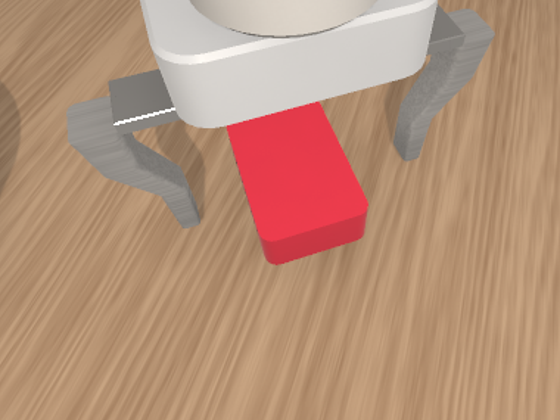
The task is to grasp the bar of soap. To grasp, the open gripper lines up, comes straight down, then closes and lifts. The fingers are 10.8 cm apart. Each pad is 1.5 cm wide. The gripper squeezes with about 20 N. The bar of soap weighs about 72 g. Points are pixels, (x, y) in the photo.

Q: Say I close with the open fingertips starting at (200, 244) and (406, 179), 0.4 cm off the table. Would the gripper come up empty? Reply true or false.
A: false
